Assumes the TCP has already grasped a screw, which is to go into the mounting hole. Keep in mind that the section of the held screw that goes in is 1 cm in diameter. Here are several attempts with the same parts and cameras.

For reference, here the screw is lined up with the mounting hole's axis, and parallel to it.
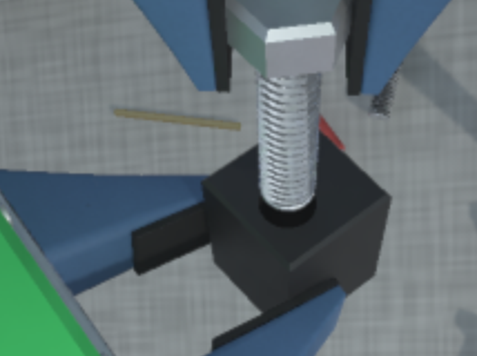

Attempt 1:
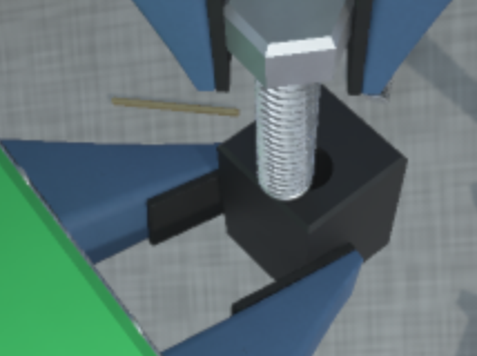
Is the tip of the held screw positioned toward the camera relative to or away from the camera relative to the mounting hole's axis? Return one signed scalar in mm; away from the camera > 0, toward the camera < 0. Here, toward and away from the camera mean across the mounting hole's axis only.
-3
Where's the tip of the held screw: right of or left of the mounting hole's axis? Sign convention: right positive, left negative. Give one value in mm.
-3
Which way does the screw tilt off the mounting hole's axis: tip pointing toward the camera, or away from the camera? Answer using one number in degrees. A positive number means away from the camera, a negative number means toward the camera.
5.6
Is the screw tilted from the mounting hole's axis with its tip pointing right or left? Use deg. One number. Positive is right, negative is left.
-0.9
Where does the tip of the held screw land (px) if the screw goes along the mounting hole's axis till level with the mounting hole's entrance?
(284, 182)

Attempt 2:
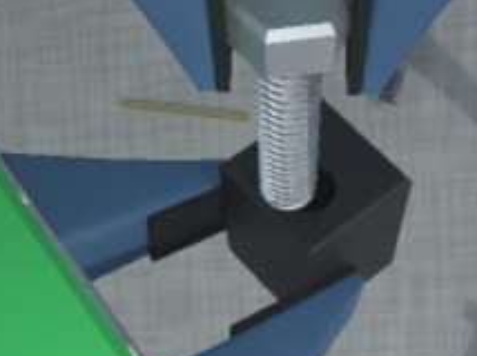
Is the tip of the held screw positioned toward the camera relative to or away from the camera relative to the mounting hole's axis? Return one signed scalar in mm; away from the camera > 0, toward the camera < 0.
-1
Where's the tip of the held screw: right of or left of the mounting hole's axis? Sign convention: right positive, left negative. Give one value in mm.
-3
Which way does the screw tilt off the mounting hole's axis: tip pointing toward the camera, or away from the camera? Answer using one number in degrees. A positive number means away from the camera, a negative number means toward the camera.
0.0
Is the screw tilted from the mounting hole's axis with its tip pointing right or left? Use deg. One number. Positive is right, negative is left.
0.0
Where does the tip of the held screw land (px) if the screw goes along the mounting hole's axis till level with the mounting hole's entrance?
(287, 193)

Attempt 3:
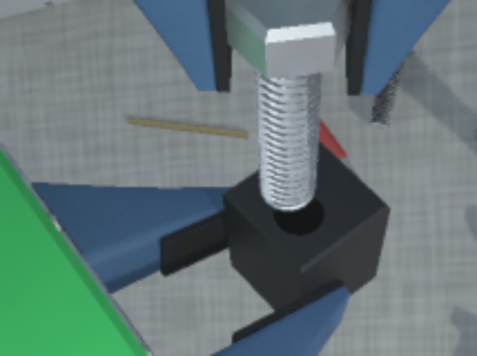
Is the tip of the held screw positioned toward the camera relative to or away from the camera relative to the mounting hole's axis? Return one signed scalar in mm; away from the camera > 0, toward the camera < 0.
-10
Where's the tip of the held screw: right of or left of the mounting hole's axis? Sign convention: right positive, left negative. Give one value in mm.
-2
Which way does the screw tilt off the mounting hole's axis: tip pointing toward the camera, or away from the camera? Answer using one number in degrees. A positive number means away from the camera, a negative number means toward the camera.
0.0
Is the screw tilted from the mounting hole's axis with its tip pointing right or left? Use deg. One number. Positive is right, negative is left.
0.0
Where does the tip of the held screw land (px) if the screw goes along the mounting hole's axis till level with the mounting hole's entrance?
(287, 252)

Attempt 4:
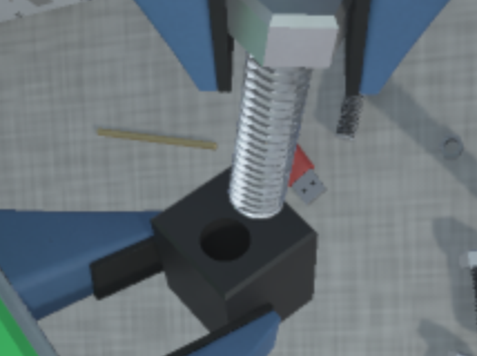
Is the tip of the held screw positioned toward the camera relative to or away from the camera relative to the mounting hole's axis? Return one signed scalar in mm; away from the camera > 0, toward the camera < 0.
-8
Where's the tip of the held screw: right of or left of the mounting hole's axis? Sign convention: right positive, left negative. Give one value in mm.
7
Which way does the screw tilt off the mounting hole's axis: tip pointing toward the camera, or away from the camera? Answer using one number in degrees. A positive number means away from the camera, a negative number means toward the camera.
-4.7
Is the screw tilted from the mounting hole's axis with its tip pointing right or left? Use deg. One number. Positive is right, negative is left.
-9.0
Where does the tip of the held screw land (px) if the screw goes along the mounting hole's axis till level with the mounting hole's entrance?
(260, 270)

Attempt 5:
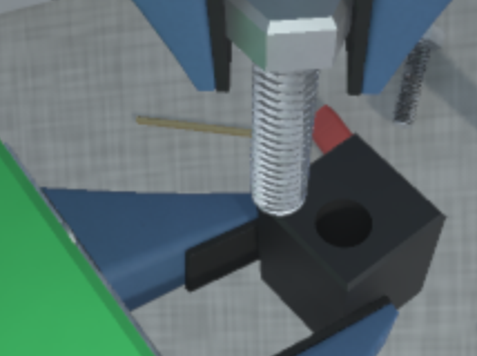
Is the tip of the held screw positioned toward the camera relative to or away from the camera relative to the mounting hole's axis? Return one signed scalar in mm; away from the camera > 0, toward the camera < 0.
1
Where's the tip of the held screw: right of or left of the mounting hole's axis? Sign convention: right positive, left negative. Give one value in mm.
-12
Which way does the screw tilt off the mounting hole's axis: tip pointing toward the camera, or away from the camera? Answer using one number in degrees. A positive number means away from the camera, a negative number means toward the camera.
-3.1
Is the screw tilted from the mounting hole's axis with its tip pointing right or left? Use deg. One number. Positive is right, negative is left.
-2.5
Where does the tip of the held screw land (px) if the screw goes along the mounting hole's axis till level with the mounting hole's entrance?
(278, 215)

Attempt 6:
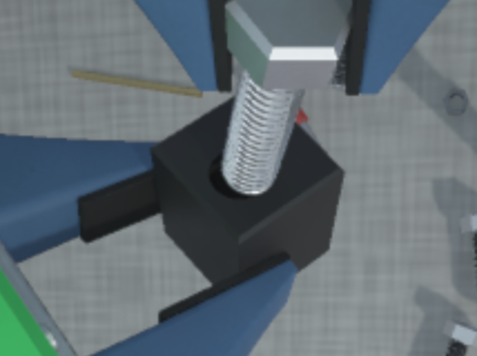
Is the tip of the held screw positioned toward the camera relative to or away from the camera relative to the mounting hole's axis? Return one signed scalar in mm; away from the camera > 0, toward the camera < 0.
0
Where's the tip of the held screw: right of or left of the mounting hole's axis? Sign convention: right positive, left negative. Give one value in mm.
2
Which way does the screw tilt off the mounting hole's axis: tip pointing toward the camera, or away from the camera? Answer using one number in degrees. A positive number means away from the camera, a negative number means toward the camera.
5.6
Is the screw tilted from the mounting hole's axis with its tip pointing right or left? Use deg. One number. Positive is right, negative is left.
-7.9
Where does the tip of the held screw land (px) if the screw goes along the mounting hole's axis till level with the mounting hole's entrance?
(248, 173)

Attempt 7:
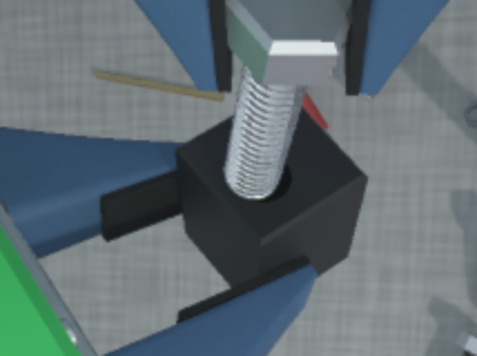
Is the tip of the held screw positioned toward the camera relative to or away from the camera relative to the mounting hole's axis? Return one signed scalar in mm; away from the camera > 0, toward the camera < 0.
0
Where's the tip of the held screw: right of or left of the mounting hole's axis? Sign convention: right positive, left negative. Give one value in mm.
-2
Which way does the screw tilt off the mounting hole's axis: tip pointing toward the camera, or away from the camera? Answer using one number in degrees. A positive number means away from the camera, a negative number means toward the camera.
3.5
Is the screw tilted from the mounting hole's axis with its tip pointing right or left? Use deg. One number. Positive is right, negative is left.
-7.1
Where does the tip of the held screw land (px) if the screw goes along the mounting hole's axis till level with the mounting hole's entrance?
(251, 178)
